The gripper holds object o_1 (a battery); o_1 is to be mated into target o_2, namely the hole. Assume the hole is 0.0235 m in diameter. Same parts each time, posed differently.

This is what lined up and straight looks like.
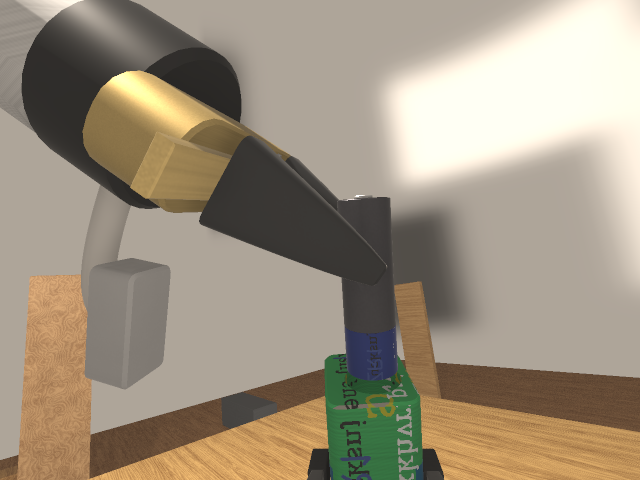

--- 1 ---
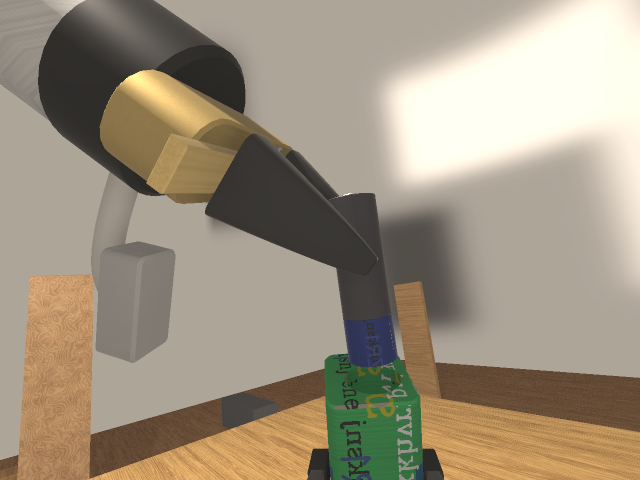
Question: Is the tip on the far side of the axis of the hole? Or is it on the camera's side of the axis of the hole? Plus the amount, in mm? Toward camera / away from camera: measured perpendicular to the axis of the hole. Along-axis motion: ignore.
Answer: far side, 4.9 mm

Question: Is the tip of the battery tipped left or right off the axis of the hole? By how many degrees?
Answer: right, 5°
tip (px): [373, 358]

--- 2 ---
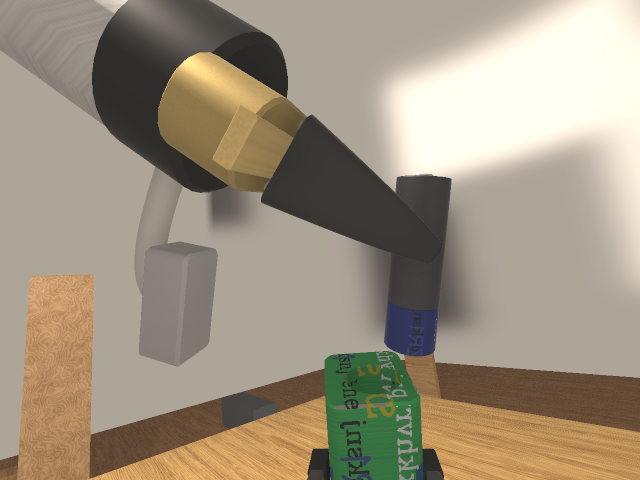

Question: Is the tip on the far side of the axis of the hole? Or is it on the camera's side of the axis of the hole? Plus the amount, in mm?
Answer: far side, 6.3 mm

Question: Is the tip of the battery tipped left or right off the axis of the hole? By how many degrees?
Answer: left, 7°
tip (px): [409, 345]

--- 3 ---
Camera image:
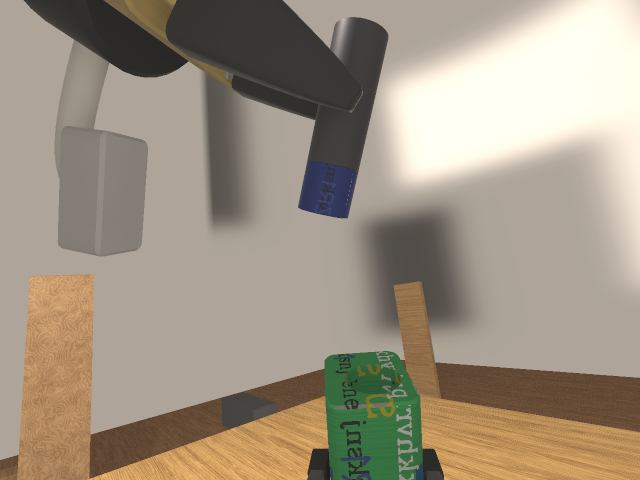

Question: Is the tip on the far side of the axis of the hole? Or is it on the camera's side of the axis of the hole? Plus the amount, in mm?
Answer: far side, 2.7 mm

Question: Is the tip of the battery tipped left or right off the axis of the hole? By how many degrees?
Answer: left, 16°
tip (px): [322, 213]

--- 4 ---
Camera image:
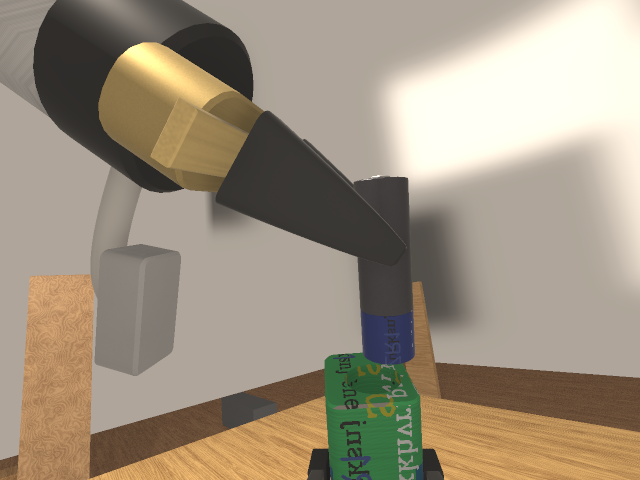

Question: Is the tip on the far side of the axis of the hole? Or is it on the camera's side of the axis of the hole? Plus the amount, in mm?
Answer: camera's side, 0.8 mm

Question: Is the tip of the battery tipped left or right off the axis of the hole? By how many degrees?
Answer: 0°
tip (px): [388, 353]

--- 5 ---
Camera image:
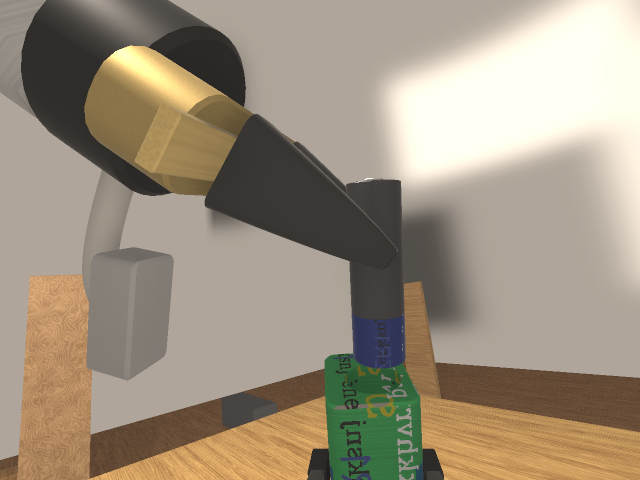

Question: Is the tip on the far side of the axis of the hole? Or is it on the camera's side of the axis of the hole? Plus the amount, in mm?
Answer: camera's side, 2.2 mm

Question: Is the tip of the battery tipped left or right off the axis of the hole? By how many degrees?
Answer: left, 1°
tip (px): [379, 356]

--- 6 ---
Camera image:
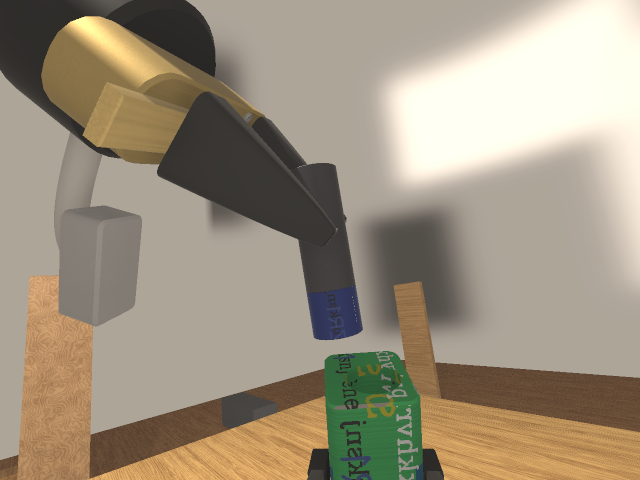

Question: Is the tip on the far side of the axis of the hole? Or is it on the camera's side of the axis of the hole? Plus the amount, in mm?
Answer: far side, 1.3 mm

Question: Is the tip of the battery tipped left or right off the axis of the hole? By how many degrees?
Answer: right, 6°
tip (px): [338, 333]

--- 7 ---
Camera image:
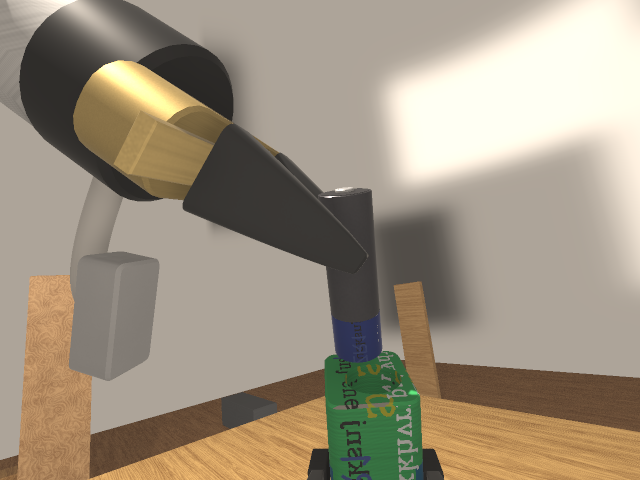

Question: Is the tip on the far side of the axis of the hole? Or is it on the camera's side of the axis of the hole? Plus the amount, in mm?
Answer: far side, 9.7 mm

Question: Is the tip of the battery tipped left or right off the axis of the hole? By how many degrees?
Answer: right, 1°
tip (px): [358, 348]
